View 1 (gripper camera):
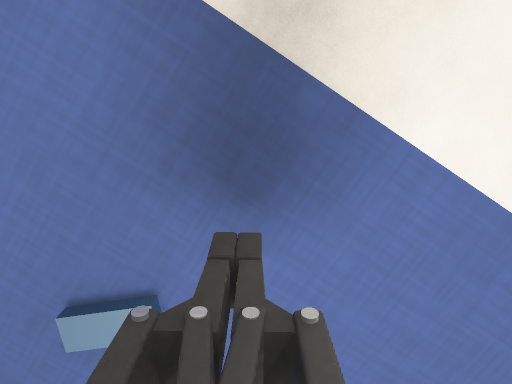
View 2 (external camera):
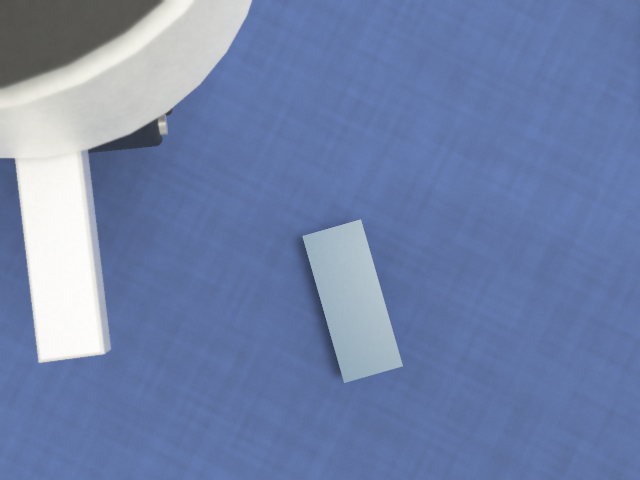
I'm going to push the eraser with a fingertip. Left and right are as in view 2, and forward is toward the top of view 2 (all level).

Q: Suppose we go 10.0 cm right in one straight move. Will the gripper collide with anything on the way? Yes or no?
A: No
